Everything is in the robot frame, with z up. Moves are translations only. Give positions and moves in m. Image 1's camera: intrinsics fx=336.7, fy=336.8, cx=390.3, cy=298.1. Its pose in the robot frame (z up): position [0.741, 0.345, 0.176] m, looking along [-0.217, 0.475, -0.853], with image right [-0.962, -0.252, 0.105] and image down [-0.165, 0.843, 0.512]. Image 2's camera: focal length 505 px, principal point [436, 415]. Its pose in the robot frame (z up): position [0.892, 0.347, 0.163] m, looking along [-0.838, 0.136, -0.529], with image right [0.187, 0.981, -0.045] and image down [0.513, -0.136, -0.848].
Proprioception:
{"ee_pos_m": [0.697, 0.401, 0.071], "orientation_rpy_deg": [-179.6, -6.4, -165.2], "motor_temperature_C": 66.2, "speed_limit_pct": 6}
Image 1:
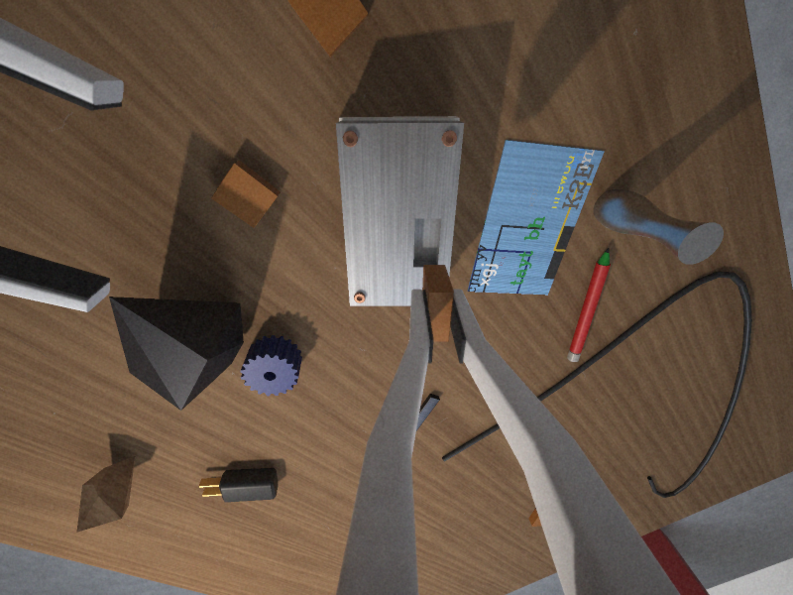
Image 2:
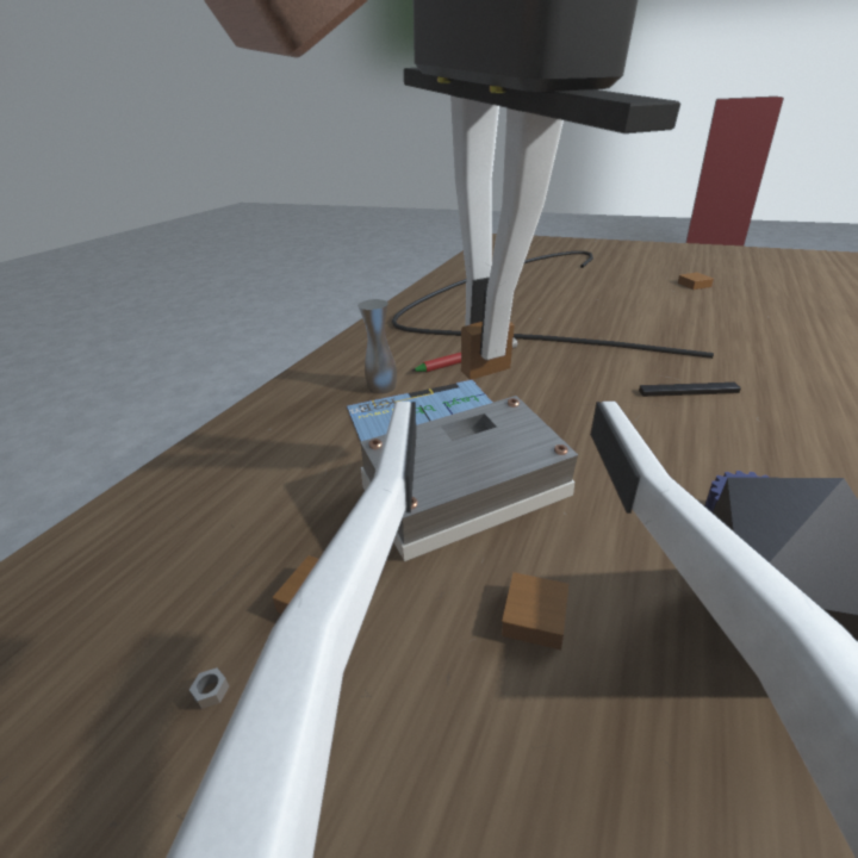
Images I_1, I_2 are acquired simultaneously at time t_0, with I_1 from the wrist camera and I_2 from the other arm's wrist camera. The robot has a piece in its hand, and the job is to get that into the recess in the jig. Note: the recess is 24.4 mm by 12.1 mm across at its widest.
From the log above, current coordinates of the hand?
[0.697, 0.401, 0.071]
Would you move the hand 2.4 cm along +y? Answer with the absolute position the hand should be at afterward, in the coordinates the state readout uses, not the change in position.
[0.697, 0.425, 0.071]
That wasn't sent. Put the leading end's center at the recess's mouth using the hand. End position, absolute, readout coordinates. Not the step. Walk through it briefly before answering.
Now at [0.697, 0.401, 0.071]
Move by [-0.001, -0.008, -0.030]
x: 0.697 - 0.001 = 0.696
y: 0.401 - 0.008 = 0.393
z: 0.071 - 0.030 = 0.041
So: [0.696, 0.393, 0.041]
